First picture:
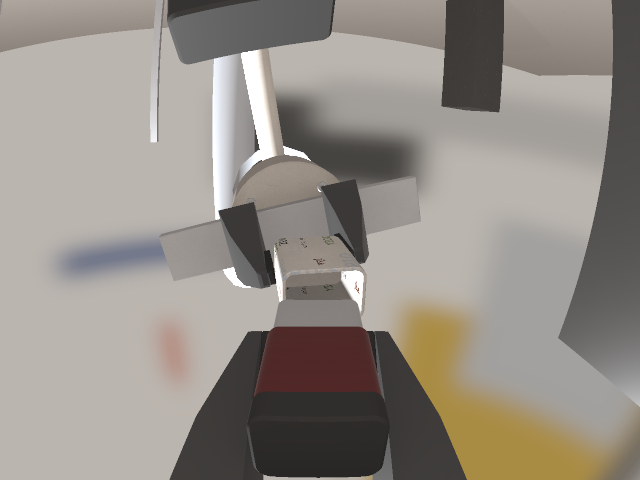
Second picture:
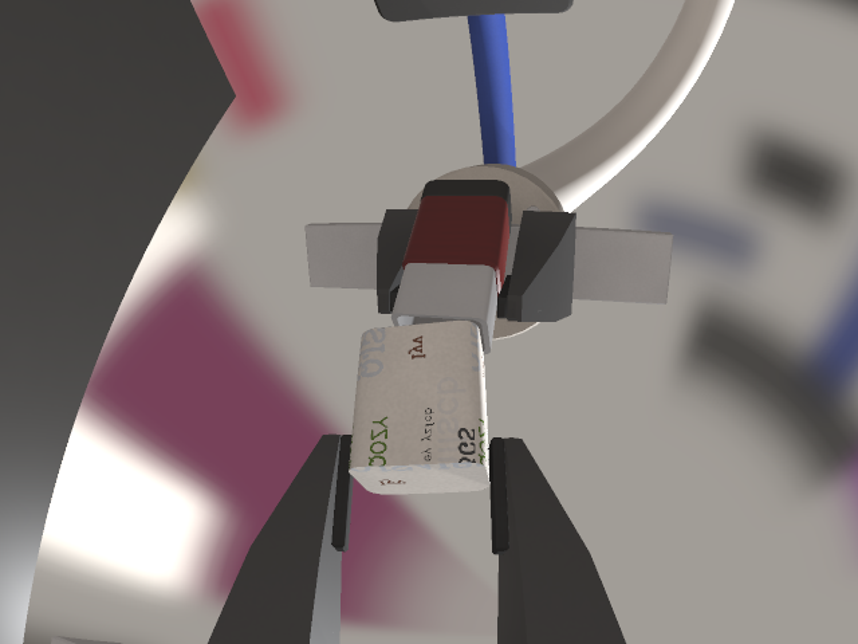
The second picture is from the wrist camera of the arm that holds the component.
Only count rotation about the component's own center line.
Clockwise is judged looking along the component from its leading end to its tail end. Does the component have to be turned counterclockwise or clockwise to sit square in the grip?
Counterclockwise
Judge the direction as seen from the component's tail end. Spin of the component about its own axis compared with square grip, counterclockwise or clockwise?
Counterclockwise
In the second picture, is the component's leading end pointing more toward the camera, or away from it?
Away
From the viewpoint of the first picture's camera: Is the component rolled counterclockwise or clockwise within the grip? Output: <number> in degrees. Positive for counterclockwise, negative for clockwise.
-11
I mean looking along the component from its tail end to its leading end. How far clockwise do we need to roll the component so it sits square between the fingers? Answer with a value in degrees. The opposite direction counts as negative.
11
